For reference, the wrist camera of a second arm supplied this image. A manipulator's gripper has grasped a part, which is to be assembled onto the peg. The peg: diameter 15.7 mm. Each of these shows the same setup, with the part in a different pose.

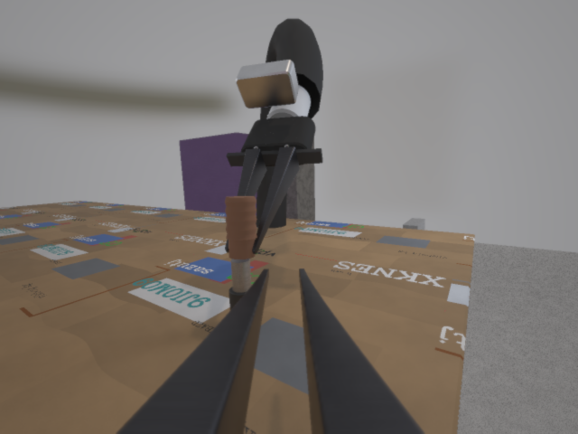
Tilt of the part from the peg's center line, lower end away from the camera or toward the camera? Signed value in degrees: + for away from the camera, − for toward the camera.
-3
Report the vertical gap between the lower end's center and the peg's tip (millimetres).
4.1 mm

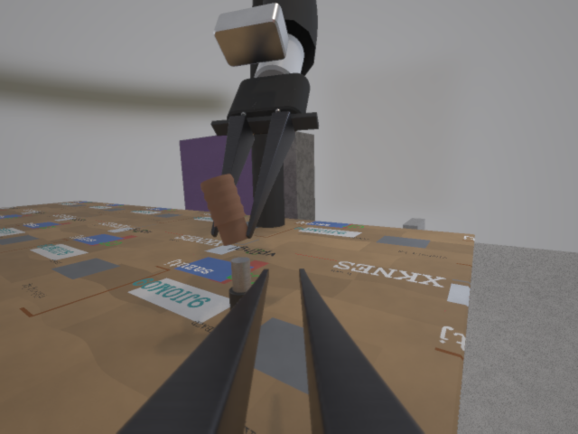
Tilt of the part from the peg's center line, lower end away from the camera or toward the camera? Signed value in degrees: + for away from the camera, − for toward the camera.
-9
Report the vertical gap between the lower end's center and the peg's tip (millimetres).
21.0 mm
